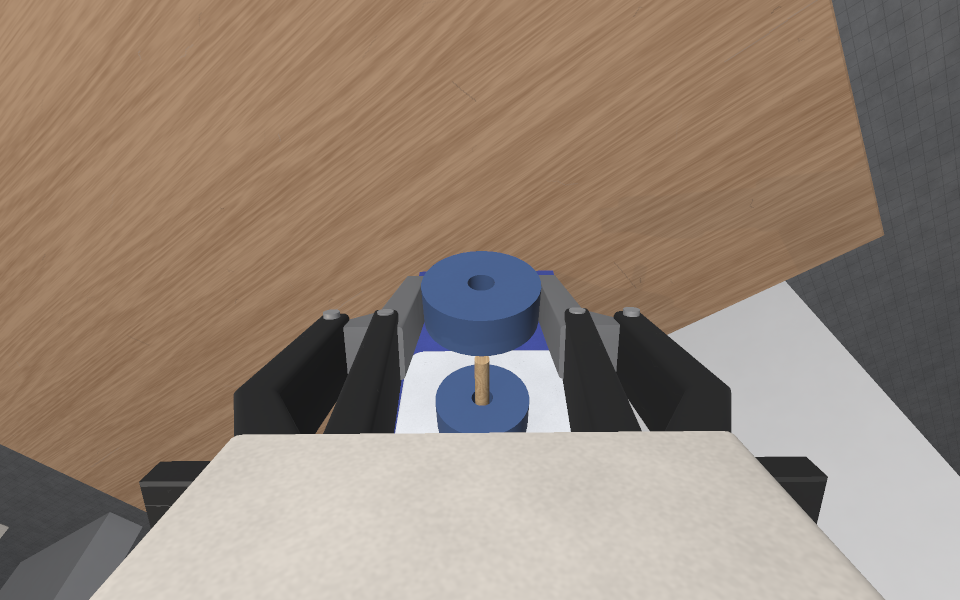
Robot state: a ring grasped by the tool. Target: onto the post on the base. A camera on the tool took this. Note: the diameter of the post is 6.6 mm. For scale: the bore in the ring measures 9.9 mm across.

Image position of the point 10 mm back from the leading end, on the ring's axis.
(481, 296)

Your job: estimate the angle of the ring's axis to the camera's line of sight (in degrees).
50

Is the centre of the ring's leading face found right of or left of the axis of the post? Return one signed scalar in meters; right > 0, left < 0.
-0.0001

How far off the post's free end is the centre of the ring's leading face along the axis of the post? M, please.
0.0290 m

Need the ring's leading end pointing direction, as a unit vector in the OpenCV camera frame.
[0.01, 0.79, 0.61]

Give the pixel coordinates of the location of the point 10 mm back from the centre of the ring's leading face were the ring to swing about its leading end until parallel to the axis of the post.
(481, 296)

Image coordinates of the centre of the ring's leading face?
(481, 317)

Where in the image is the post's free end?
(482, 359)

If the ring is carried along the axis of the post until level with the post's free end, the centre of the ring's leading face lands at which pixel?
(481, 370)

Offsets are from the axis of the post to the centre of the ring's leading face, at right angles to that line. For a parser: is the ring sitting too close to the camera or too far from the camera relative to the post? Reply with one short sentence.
It is too close to the camera.

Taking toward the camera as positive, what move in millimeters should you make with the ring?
-6.9 mm
